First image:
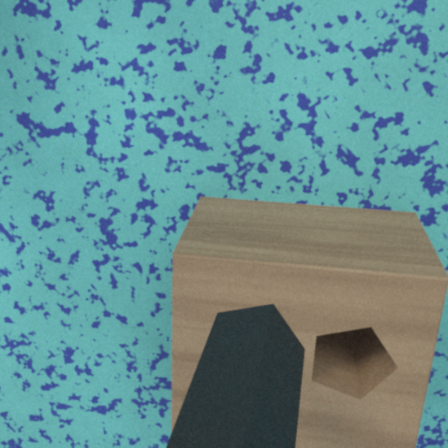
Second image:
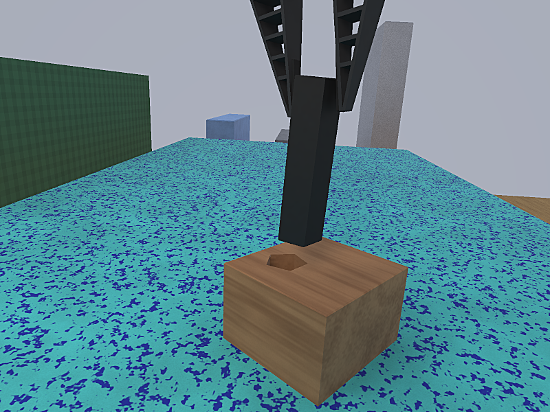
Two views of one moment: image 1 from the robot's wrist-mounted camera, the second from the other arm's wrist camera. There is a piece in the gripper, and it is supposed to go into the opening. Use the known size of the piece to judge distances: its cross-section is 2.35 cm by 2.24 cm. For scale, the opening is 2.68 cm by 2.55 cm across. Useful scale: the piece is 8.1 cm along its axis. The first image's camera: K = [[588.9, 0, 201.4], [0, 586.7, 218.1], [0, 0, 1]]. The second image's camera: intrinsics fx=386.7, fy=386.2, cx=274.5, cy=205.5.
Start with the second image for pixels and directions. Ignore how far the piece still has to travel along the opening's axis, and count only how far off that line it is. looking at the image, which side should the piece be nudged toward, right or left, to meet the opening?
left
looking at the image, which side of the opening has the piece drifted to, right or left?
right
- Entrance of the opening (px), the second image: [285, 261]
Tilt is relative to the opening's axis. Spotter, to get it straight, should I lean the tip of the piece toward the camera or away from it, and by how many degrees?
Toward the camera, 2°
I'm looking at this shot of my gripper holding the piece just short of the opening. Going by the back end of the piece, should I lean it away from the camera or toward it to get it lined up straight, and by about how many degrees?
Away from the camera, 2°
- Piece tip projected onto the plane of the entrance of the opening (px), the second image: [294, 289]
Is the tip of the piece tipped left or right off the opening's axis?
Left
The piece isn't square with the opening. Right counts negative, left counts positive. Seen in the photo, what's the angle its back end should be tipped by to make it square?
3°
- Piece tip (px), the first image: [255, 341]
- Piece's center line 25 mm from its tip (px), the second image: [303, 192]
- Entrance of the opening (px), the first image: [351, 362]
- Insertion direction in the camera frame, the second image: [-0.05, 0.96, 0.28]
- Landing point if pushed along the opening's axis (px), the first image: [263, 285]
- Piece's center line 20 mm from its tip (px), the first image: [244, 390]
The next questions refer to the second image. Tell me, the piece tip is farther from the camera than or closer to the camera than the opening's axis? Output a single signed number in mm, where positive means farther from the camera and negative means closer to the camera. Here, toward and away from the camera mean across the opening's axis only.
-36.7
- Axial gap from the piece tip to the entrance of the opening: 30.5 mm
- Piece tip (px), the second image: [298, 237]
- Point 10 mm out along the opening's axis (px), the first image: [353, 382]
